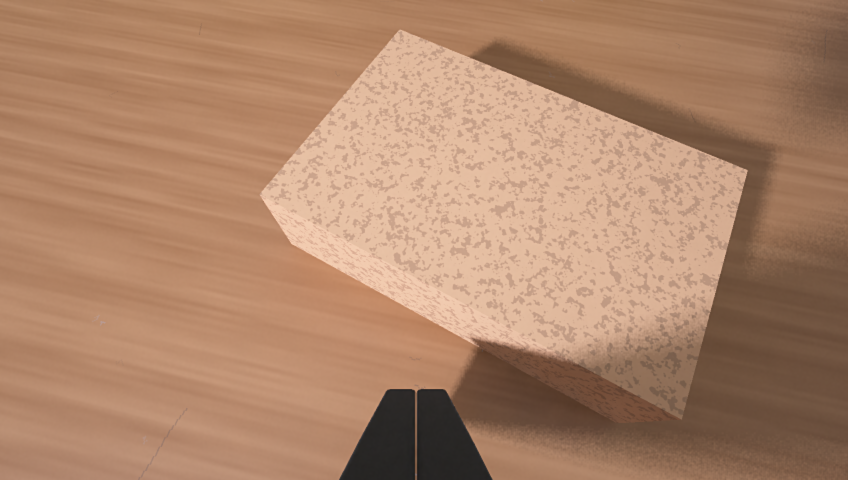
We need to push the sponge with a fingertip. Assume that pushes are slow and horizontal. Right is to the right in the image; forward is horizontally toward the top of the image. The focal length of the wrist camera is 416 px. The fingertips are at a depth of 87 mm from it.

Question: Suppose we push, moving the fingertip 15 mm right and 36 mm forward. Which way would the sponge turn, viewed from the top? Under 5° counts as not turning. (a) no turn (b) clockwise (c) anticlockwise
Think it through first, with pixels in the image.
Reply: The push goes from (416, 420) to (477, 263).
In the image, it goes mostly up.
The center of mass is at (499, 210).
The push's line passes through the center of mass.
Pushing up, through the center of mass, slides it with almost no turn.
Answer: a

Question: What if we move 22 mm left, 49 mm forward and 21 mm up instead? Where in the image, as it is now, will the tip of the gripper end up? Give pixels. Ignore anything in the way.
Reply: (314, 165)
